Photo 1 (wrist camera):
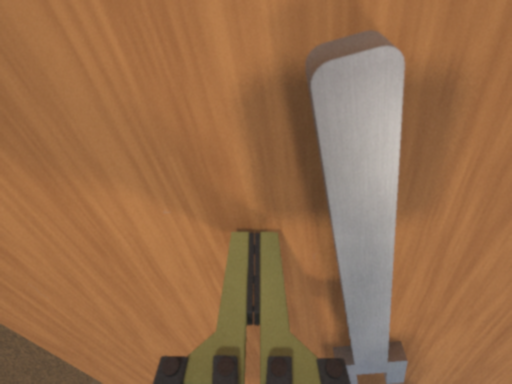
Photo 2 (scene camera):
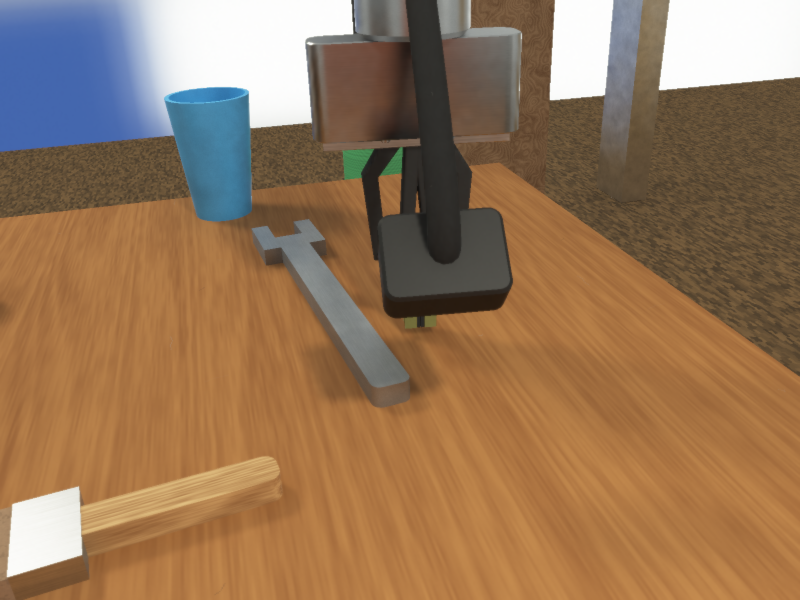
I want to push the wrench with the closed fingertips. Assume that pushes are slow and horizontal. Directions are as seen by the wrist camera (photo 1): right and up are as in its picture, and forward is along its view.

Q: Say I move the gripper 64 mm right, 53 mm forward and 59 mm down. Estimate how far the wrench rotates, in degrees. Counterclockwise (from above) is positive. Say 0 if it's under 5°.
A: 0
